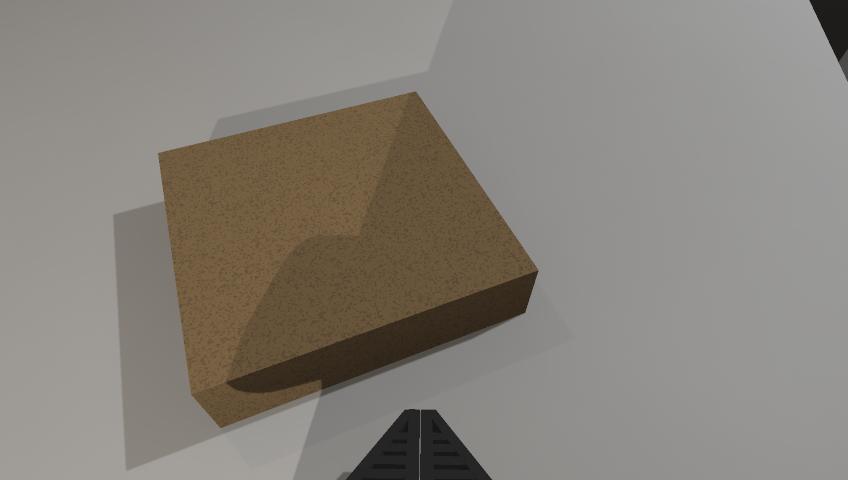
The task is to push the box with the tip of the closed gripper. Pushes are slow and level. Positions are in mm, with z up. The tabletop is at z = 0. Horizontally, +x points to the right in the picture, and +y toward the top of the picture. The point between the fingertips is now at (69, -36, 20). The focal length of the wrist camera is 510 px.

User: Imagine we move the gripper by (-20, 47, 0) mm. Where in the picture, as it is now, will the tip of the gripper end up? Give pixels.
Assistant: (363, 291)

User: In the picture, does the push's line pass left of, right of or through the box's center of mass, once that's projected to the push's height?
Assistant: Through it

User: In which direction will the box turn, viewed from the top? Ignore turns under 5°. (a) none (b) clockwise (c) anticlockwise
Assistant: a

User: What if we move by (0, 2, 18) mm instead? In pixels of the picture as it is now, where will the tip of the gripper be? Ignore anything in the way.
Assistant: (420, 395)

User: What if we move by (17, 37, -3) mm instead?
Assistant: (469, 319)
